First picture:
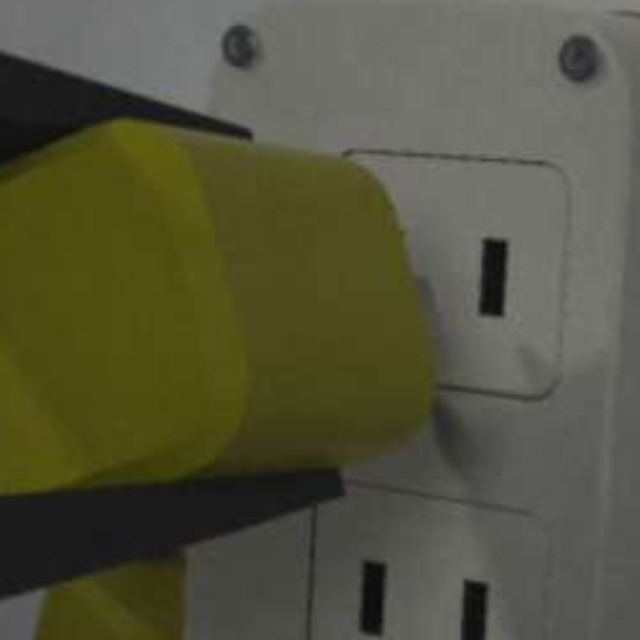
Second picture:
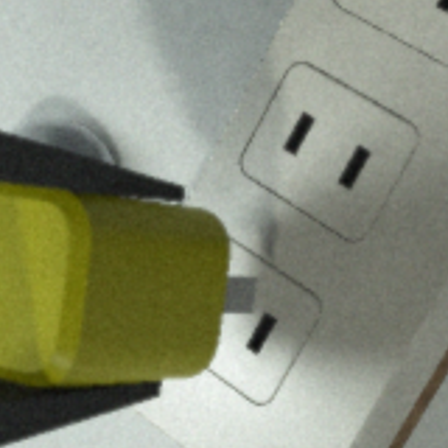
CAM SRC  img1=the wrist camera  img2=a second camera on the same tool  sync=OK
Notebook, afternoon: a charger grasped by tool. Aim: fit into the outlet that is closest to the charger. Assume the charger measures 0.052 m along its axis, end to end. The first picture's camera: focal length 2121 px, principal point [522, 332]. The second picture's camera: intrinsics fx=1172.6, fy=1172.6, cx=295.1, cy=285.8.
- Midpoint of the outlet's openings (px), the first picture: [440, 272]
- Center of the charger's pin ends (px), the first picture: [376, 329]
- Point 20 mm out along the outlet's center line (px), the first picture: [322, 278]
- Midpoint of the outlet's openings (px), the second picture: [235, 315]
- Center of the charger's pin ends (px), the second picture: [223, 290]
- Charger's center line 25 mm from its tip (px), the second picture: [129, 286]
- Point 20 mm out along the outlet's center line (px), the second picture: [180, 315]
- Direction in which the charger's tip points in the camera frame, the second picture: [0.55, 0.03, 0.84]
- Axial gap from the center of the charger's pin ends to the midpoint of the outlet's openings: 10.3 mm
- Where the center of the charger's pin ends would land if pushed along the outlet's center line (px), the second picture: [250, 291]
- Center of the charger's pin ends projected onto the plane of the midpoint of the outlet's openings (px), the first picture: [435, 324]
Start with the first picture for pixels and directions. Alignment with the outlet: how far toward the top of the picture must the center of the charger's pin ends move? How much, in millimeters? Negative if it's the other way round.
5.3
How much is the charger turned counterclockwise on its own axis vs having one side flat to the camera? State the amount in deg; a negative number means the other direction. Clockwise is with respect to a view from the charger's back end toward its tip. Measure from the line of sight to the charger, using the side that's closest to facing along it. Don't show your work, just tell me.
19
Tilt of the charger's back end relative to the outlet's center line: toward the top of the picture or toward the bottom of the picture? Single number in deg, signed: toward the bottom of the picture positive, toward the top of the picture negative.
-3
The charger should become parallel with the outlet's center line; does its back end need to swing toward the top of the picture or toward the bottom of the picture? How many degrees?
3° down
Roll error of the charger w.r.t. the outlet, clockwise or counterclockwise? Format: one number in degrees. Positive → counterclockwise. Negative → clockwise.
23
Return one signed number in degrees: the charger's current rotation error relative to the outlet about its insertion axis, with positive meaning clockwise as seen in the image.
-23
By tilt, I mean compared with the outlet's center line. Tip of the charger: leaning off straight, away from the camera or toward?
Away
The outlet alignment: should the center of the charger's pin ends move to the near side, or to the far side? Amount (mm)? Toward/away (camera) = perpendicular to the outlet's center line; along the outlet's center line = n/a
1.1 mm to the near side
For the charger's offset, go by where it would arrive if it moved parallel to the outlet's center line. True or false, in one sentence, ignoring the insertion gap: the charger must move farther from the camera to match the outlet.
False, it must not move farther from the camera.
